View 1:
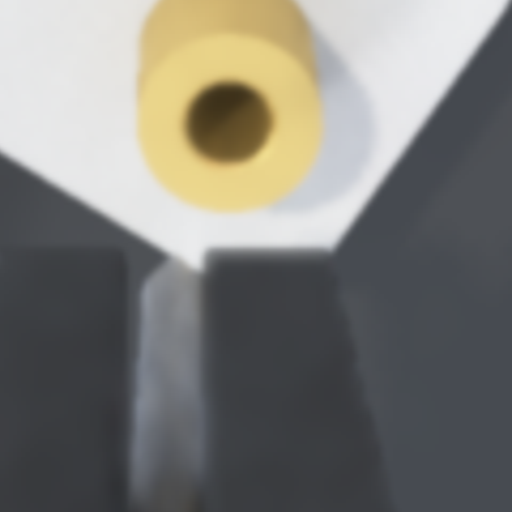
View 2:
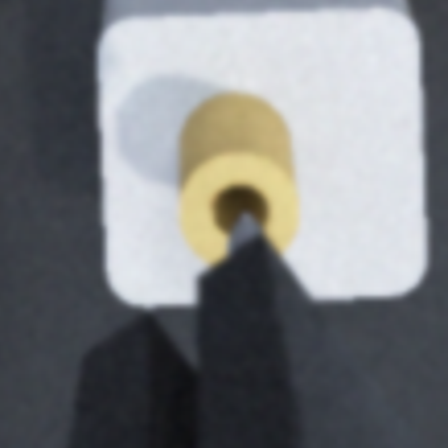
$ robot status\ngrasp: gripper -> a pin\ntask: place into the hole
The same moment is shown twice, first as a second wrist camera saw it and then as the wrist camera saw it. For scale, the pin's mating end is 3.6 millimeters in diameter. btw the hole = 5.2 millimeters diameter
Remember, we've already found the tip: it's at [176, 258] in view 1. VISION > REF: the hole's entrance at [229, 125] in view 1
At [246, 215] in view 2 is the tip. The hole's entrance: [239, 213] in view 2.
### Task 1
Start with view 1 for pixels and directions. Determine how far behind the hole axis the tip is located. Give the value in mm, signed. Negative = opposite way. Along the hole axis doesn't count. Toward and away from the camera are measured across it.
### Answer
4.1
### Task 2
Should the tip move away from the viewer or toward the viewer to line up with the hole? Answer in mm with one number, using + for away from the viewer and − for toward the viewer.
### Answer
-4.1
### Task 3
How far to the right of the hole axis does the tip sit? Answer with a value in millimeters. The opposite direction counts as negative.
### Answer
-3.3
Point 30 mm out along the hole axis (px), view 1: [238, 320]
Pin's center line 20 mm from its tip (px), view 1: [171, 410]
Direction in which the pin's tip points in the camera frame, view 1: [-0.02, -0.48, 0.88]
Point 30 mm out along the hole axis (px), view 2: [251, 405]
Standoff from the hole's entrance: 11.1 mm
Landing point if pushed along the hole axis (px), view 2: [241, 157]
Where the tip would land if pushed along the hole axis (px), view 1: [176, 190]
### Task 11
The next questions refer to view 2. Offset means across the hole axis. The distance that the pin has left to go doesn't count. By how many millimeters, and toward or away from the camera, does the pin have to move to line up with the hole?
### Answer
5.2 mm away from the camera.
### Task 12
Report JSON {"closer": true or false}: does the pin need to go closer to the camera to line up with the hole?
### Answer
{"closer": false}
